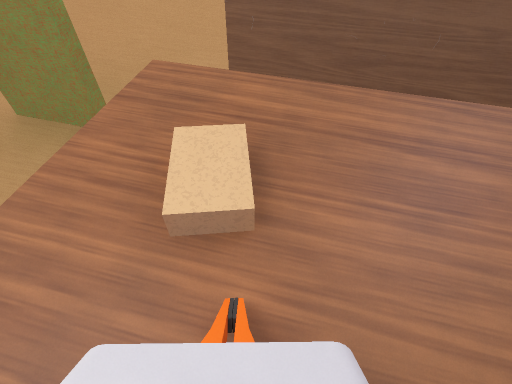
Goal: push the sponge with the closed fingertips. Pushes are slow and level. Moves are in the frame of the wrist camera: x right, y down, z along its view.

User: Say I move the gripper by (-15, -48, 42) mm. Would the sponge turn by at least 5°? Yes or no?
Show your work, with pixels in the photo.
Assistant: The push goes from (234, 304) to (218, 215).
In the photo, it goes mostly up.
The center of mass is at (211, 174). Projected to the push's height, it's at (212, 181).
The push's line passes through the center of mass.
Pushing up, through the center of mass, slides it with almost no turn.
Answer: No
